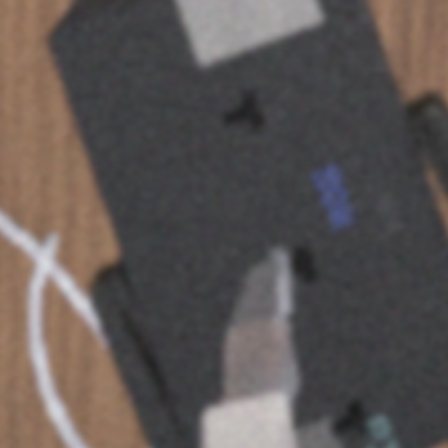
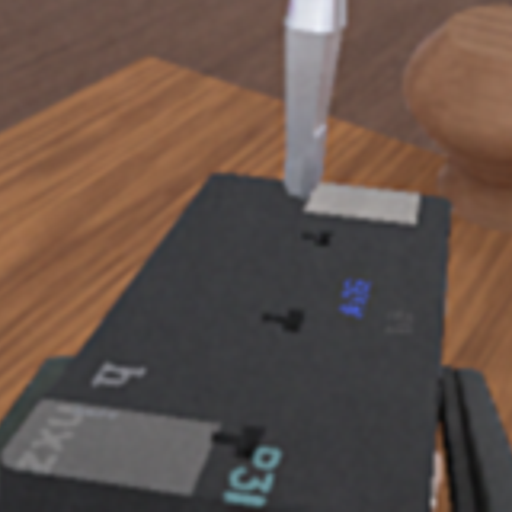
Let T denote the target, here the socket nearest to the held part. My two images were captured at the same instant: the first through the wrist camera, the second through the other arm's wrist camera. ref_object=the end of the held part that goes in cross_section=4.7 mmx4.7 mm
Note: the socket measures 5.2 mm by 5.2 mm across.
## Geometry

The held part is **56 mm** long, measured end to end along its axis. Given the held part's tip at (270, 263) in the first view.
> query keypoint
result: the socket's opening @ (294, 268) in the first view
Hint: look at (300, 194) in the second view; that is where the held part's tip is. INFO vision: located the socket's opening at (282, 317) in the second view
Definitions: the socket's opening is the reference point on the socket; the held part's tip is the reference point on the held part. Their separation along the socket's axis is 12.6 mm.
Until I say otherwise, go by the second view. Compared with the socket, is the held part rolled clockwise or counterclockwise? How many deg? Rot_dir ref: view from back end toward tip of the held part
Can't tell exactly from this view: probably between 26° clockwise and 6° counterclockwise. A closer look or another angle would help.
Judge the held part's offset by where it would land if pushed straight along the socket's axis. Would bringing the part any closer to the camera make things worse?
No
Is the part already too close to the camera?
No
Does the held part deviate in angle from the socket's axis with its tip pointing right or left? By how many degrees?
1° left
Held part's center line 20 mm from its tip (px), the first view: (262, 347)
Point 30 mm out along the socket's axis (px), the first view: (286, 403)
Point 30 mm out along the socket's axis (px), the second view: (299, 85)
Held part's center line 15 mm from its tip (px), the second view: (310, 85)
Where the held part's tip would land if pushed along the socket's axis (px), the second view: (293, 286)
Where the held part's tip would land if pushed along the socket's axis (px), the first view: (275, 216)
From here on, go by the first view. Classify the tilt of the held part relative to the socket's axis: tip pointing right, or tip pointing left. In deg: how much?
0°
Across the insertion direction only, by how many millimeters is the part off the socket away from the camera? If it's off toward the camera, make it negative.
-7.2 mm
